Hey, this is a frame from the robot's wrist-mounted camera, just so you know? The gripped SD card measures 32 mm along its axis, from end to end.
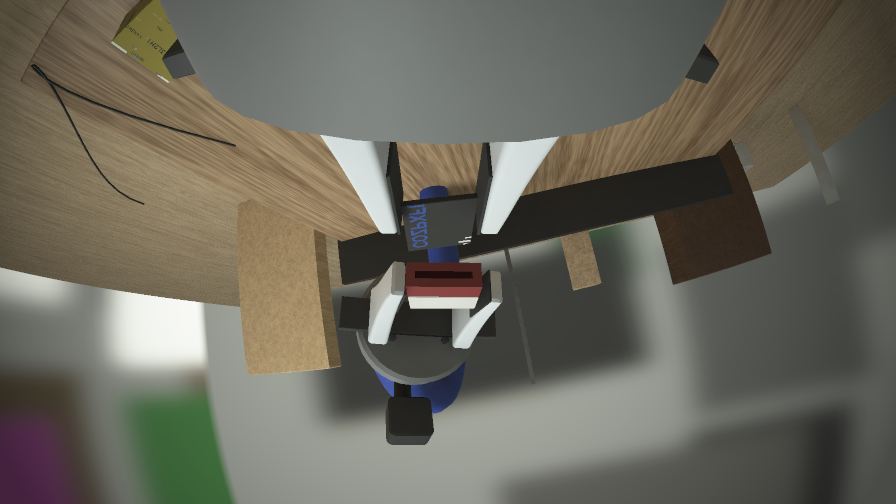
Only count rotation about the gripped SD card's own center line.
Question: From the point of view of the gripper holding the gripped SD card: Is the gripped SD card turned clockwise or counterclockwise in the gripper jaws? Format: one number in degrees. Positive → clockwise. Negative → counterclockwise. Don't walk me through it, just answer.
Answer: -8

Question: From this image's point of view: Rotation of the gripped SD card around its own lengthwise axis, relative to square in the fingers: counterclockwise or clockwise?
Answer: counterclockwise

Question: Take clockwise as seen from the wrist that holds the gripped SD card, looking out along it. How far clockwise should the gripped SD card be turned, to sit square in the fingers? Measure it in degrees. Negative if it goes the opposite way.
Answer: 8

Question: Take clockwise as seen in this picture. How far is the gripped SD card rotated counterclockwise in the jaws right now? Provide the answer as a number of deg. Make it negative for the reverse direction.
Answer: 8
